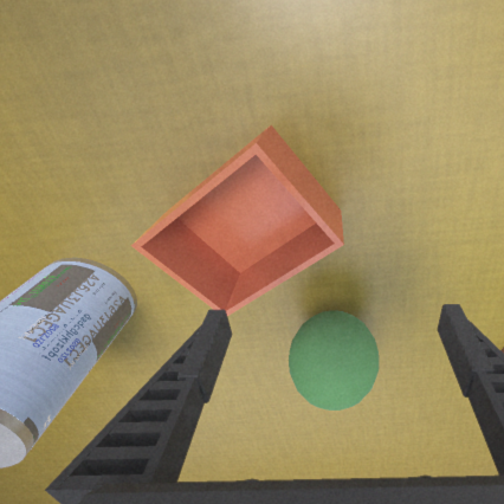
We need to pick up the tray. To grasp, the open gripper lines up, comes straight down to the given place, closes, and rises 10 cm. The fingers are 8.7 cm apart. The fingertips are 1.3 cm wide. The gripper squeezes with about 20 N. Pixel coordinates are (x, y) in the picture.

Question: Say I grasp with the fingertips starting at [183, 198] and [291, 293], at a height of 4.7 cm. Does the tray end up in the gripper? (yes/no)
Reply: no
